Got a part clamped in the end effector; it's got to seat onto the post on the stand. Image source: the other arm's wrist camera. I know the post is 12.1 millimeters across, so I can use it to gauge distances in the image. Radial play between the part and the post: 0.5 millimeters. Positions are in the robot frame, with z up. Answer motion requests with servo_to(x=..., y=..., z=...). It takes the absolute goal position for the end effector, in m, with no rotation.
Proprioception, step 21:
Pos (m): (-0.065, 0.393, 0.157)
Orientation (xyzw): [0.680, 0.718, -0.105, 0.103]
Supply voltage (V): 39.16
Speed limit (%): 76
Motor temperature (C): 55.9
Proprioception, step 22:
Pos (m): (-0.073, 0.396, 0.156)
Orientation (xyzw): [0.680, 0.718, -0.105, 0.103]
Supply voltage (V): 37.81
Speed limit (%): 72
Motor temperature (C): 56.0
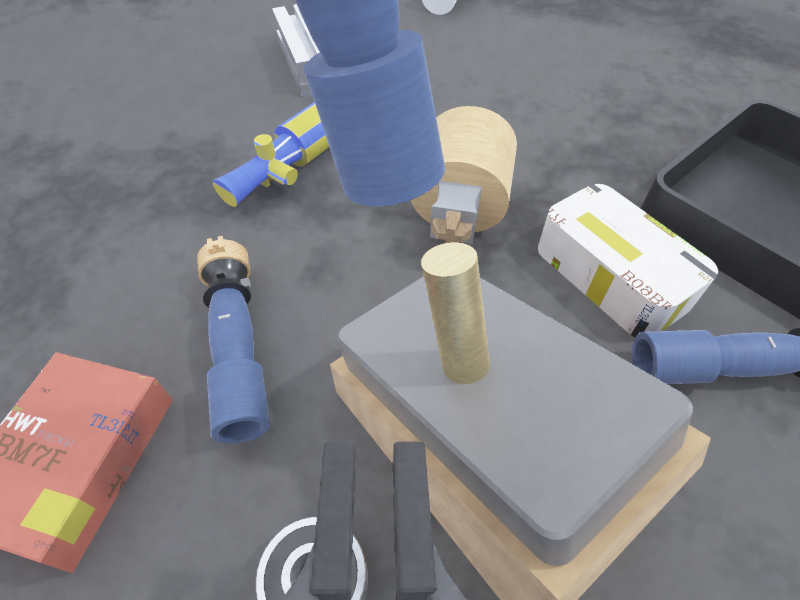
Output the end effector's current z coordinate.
0.156
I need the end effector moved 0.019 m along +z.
servo_to(x=-0.073, y=0.396, z=0.175)
